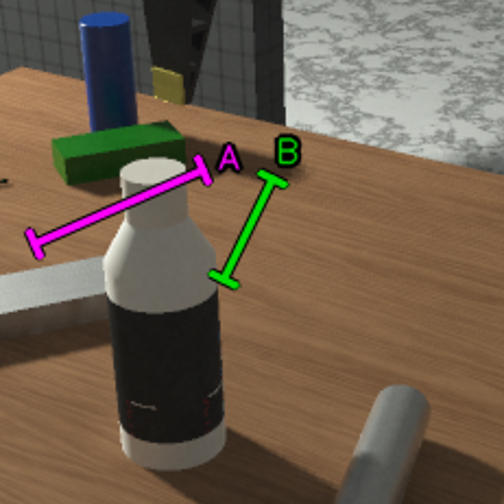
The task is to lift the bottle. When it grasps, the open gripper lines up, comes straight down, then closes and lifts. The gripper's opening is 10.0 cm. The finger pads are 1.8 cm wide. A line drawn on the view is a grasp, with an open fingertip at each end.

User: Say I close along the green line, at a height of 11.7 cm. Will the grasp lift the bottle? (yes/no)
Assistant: no
